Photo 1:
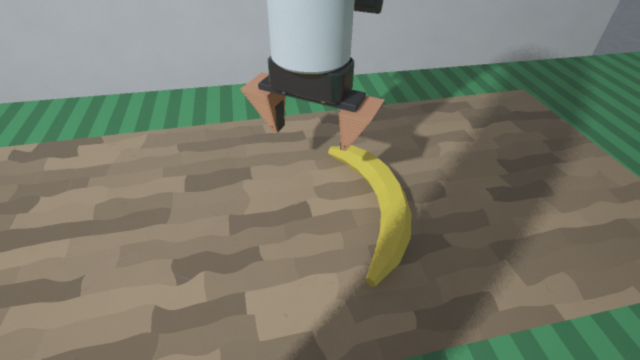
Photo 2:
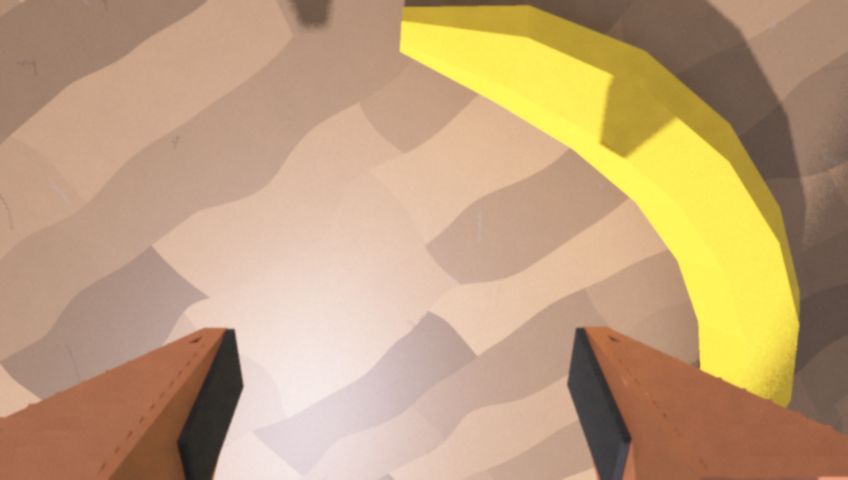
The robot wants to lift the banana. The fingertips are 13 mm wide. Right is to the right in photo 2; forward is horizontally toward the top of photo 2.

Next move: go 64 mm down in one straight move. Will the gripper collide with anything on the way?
Yes.
